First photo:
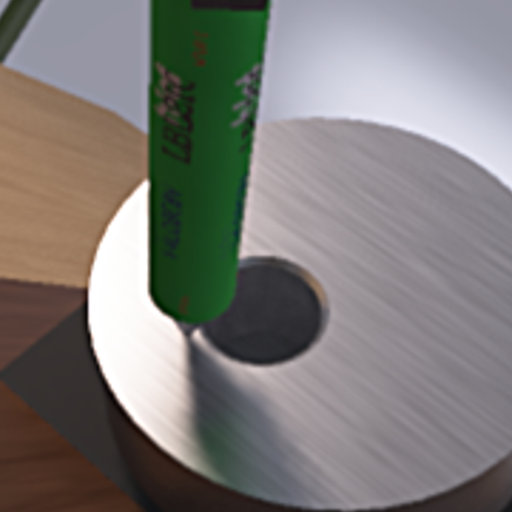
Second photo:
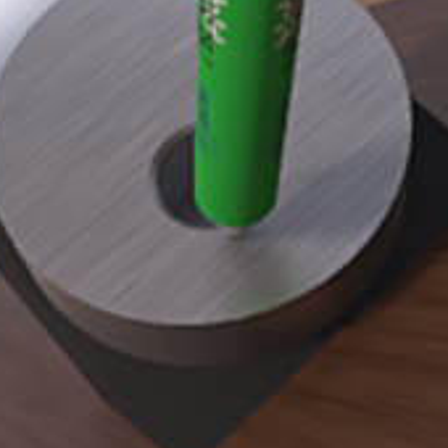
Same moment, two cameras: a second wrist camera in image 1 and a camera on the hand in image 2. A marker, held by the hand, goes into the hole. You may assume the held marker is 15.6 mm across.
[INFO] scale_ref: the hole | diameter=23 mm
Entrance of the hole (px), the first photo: x=261, y=309
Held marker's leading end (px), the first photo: x=187, y=333
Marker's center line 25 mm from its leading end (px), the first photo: x=191, y=265
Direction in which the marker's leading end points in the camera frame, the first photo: [-0.04, 0.56, 0.82]
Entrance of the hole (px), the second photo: x=210, y=173
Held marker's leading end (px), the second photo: x=232, y=236
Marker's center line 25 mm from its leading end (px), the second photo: x=237, y=173
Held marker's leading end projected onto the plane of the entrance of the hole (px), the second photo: x=232, y=237
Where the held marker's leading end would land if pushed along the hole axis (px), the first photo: x=187, y=334
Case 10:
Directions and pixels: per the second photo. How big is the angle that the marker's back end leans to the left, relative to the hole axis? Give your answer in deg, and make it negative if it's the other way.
-8
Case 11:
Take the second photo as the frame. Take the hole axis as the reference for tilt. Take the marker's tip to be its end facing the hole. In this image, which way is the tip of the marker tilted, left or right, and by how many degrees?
Left, 8 degrees
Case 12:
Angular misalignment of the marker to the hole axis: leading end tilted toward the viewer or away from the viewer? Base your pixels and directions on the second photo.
Toward
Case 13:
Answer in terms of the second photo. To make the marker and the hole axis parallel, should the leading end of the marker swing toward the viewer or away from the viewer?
Away
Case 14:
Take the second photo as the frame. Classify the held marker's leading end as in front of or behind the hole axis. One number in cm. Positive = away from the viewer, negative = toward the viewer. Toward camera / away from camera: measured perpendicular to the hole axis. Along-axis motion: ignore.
-1.49
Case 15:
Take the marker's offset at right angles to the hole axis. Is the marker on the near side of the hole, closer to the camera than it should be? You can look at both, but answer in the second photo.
Yes
